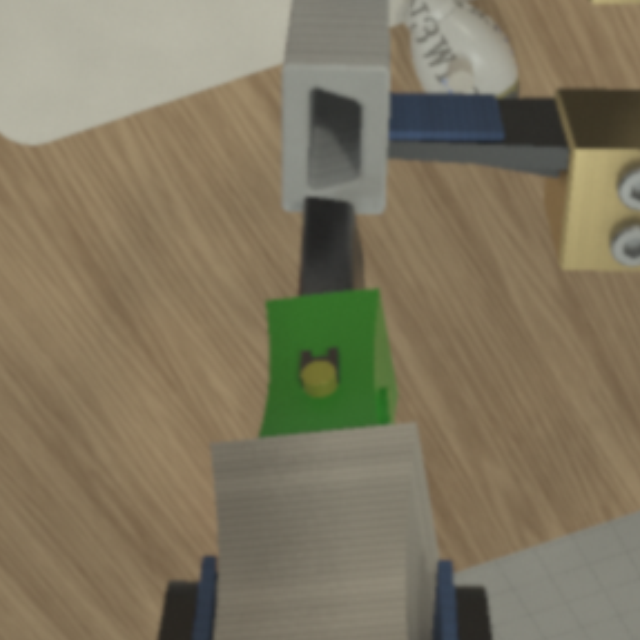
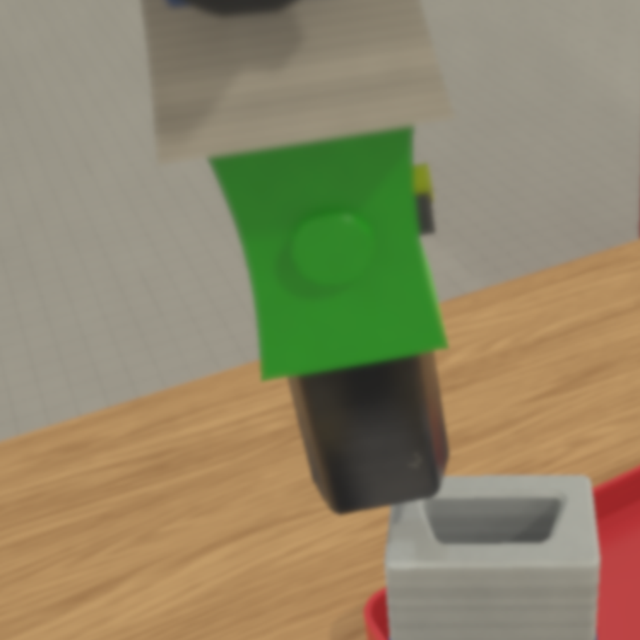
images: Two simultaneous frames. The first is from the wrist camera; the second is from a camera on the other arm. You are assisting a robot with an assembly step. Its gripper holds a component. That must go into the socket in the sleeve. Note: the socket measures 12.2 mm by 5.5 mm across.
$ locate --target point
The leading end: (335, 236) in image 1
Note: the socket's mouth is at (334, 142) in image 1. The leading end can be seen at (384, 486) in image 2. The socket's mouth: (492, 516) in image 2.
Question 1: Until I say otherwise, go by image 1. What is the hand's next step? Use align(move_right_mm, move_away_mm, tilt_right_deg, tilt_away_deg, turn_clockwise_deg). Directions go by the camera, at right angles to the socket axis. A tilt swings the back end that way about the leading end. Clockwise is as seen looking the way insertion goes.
align(-0.6, -8.9, -1, -5, 9)
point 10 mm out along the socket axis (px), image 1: (331, 194)
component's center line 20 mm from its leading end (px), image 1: (332, 374)
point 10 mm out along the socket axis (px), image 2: (491, 424)
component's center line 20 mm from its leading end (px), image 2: (344, 286)
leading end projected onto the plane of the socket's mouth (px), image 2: (386, 519)
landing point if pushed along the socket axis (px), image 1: (336, 216)
